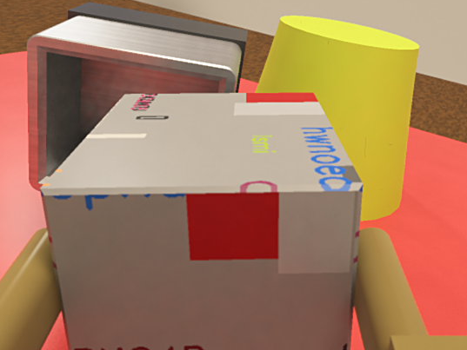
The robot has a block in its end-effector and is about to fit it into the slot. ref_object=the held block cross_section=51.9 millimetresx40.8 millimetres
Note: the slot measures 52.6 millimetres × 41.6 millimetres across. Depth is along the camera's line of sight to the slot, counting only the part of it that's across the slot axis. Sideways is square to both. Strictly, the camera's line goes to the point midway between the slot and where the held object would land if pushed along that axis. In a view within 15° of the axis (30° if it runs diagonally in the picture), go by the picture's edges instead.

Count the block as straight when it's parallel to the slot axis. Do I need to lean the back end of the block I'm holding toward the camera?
No.
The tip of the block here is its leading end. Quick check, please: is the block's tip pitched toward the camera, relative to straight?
No
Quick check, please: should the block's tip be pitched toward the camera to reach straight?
Yes
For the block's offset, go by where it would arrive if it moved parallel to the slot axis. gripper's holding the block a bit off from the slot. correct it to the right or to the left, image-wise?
to the left
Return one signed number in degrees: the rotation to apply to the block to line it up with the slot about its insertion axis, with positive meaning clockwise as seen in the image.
10
